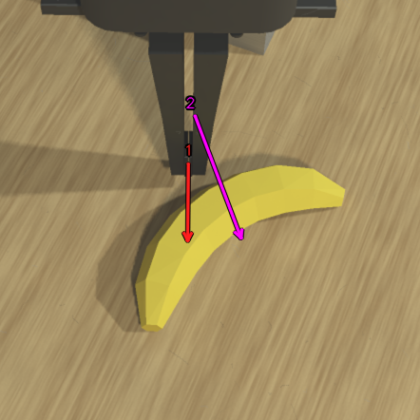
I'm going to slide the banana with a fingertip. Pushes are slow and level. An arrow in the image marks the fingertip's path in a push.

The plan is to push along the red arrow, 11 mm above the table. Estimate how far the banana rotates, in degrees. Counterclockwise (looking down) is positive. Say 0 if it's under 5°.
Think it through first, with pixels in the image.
The push goes from [188, 163] to [187, 240].
In the image, it goes mostly down.
The center of mass is at [225, 222].
The push's line passes left of the center of mass.
Pushing down, left of the center of mass, turns it counterclockwise.
Answer: 26
